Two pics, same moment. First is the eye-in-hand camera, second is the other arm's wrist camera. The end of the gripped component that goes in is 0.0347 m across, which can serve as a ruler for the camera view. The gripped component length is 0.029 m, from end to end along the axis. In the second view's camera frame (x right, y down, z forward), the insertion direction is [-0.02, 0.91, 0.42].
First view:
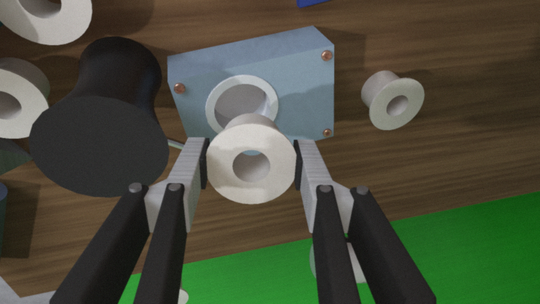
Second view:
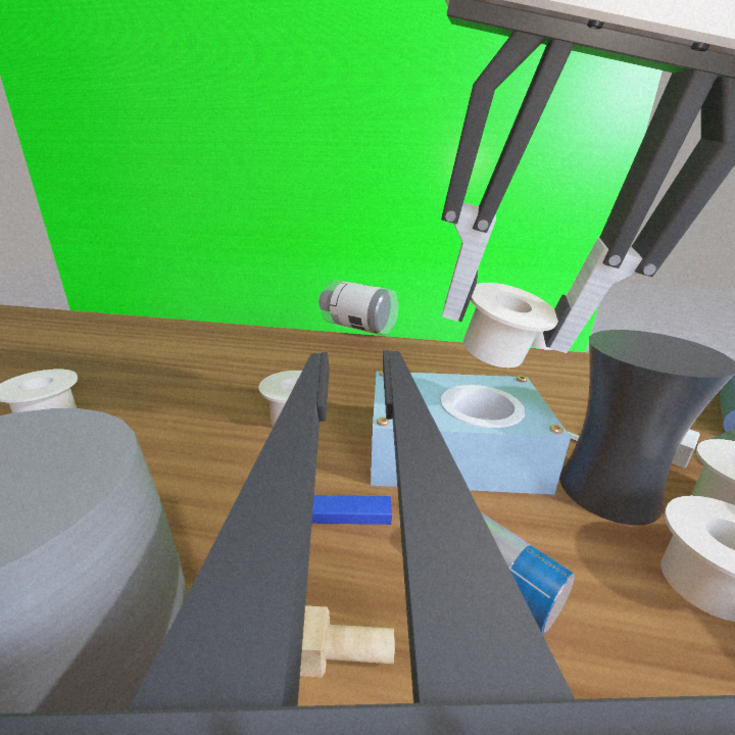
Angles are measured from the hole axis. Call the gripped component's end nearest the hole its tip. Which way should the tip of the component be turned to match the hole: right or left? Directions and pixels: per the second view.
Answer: Right

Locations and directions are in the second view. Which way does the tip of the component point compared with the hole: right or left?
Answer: Left

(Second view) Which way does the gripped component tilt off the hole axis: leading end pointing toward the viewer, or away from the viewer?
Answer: Away

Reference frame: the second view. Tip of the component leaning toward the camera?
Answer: No

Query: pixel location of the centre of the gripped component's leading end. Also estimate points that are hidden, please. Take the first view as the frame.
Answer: [251, 141]

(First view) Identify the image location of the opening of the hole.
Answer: [242, 110]

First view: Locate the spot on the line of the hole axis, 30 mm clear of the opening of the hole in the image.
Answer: [251, 135]

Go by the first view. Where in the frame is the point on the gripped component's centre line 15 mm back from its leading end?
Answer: [251, 153]

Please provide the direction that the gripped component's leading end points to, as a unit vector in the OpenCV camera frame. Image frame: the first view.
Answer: [-0.04, -0.47, 0.88]

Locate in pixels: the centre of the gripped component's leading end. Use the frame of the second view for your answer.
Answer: [492, 348]

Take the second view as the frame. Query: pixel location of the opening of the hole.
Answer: [481, 403]

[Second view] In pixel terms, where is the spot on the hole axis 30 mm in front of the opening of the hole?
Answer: [489, 357]

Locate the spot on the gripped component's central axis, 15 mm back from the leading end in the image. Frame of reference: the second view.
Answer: [503, 326]

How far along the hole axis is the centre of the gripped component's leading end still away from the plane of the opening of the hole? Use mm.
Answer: 35.5 mm

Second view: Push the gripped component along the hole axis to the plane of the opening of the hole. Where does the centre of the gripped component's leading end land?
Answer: [483, 403]

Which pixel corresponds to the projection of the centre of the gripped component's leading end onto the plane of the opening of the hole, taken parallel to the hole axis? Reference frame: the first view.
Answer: [241, 110]
